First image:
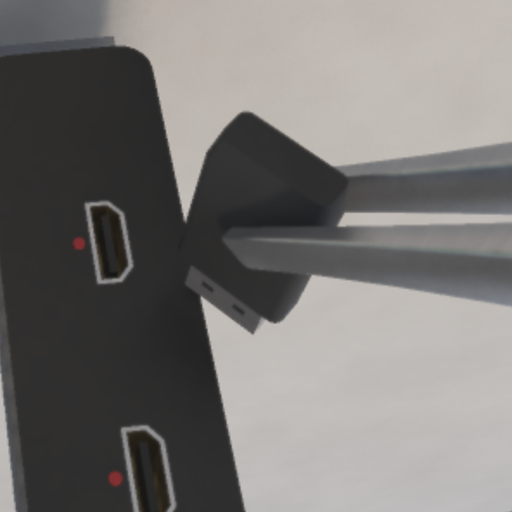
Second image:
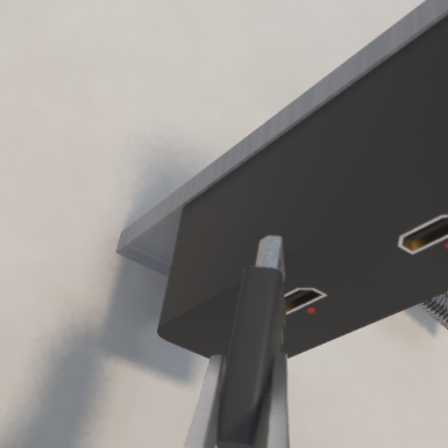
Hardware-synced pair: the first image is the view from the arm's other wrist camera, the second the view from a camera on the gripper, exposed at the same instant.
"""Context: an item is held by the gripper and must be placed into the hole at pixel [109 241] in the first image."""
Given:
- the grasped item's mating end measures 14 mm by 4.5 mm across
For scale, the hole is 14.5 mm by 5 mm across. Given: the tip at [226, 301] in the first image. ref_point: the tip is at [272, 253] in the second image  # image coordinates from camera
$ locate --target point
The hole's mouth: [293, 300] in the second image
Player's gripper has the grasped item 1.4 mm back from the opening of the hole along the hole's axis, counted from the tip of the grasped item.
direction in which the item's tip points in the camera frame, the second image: [0.15, -0.77, 0.61]
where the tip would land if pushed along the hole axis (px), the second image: [273, 247]
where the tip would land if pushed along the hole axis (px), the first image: [224, 304]
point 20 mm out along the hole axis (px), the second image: [285, 384]

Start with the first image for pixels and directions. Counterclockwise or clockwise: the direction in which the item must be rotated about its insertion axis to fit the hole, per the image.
clockwise

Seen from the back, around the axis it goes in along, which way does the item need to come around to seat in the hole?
Clockwise
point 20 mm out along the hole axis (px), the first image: [117, 179]

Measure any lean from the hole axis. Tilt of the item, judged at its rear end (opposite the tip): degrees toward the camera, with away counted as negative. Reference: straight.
-2°

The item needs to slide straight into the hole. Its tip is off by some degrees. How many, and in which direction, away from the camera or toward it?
2 degrees, toward the camera.

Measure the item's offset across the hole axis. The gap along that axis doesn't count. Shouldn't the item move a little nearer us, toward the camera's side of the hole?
No

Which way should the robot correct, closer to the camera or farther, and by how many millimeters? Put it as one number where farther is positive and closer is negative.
+6.8 mm
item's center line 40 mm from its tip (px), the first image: [280, 166]
